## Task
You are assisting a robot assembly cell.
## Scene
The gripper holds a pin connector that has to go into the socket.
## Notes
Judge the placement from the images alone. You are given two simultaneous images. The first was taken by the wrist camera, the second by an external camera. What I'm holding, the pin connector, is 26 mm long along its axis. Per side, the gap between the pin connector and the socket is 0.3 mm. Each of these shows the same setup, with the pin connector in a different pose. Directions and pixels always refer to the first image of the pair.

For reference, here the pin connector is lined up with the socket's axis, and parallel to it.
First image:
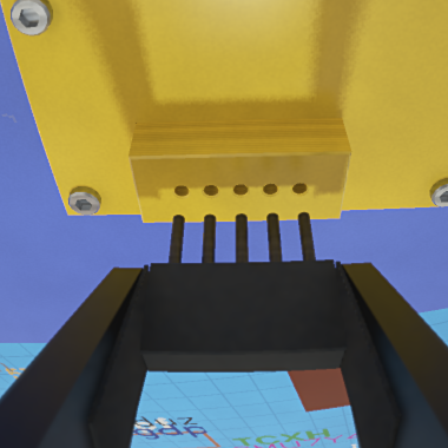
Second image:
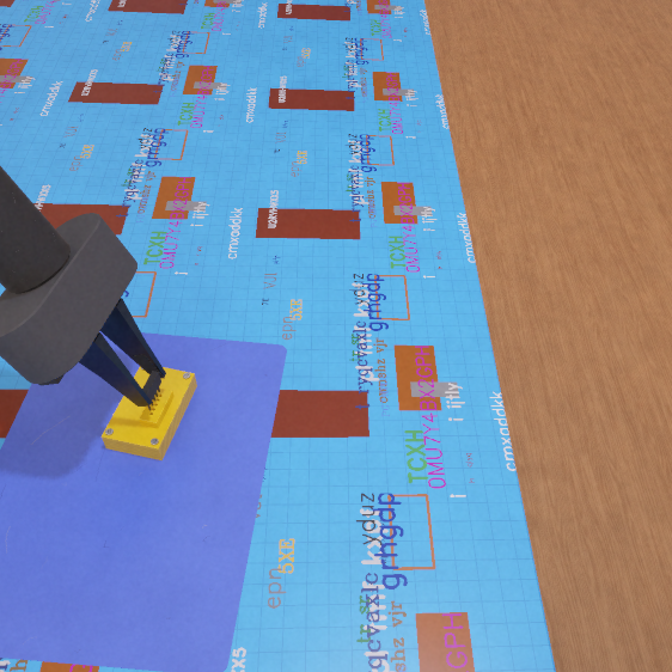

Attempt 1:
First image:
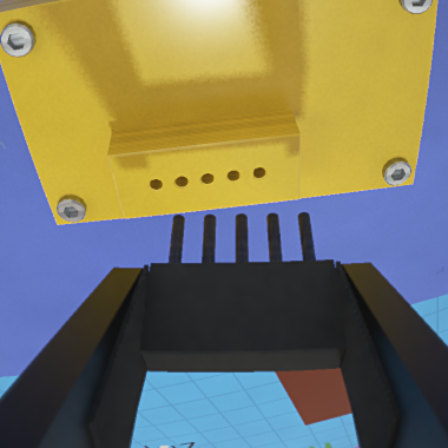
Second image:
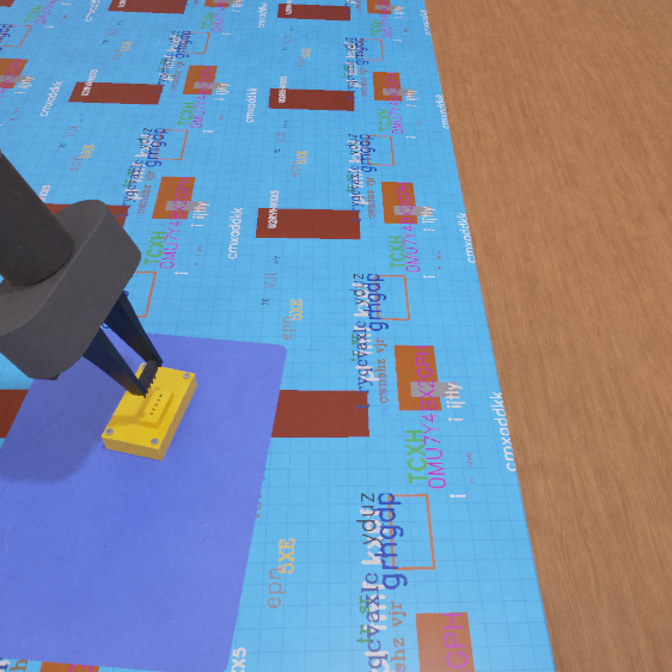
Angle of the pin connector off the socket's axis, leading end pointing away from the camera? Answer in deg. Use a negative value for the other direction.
-5

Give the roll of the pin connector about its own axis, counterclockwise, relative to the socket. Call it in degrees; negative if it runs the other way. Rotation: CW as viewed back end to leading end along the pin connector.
-3

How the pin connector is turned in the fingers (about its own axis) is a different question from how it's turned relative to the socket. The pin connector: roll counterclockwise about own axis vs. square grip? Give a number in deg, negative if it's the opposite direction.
0

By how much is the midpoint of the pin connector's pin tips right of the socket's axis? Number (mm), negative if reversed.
5

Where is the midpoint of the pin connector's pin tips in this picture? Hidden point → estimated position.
[241, 217]

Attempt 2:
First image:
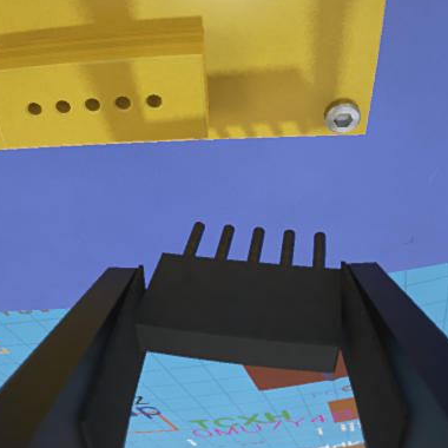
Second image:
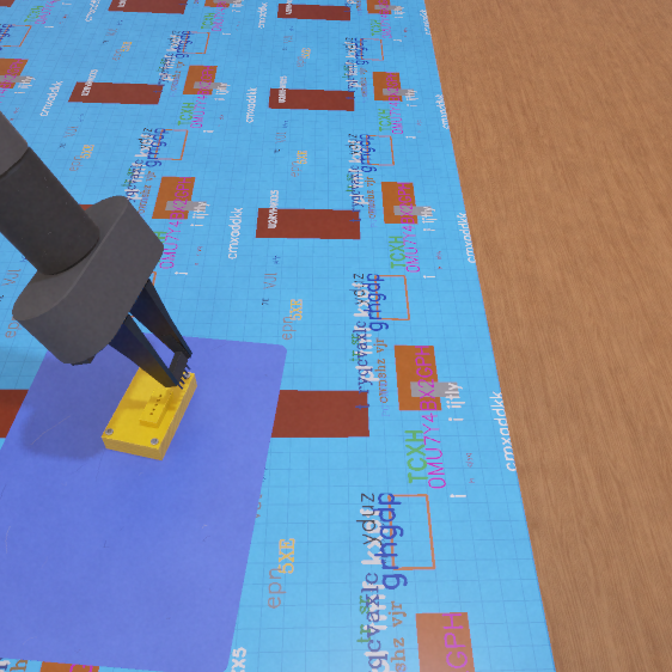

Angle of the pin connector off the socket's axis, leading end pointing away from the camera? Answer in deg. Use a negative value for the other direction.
12

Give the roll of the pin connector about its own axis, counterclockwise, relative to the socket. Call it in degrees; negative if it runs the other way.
0

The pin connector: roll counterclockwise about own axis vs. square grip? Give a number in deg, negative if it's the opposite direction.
-1

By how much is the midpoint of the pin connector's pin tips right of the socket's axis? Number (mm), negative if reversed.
29

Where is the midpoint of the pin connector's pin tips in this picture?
[259, 231]

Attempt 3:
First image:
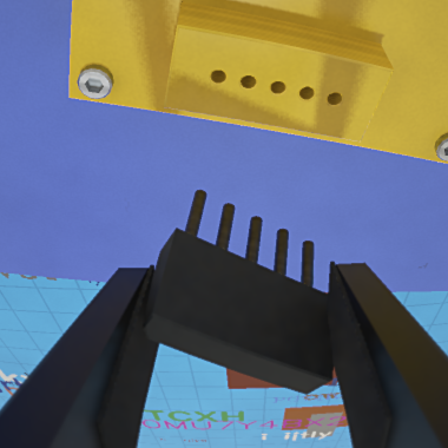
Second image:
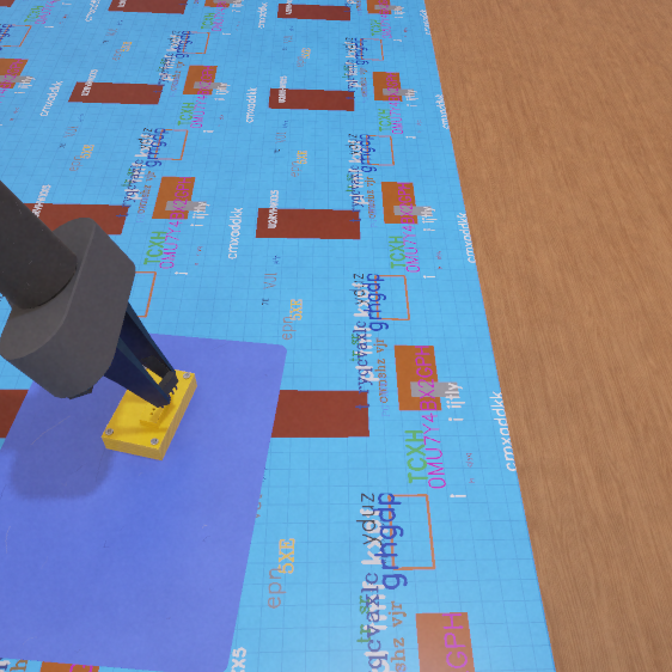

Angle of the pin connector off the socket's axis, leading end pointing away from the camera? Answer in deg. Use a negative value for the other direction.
3

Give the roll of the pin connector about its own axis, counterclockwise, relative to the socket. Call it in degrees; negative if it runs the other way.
-15

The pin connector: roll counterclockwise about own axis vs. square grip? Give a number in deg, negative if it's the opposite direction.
-29

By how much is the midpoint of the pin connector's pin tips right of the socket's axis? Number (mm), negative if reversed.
-5

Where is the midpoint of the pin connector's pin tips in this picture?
[256, 220]
